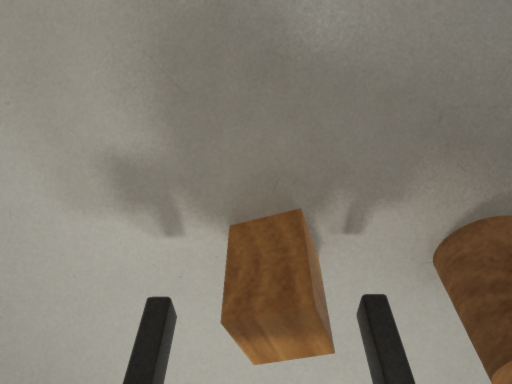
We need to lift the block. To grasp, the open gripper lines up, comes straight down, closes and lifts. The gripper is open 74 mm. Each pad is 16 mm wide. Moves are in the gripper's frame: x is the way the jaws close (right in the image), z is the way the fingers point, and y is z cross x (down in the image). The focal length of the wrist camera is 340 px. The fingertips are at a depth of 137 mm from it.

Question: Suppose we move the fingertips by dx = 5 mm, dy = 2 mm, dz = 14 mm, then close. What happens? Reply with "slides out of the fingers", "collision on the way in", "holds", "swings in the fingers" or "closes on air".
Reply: holds

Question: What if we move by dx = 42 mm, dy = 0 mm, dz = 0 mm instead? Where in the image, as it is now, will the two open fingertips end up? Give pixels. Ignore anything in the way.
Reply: (278, 305) and (465, 303)

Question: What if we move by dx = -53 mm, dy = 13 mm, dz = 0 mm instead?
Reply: (58, 323) and (228, 322)
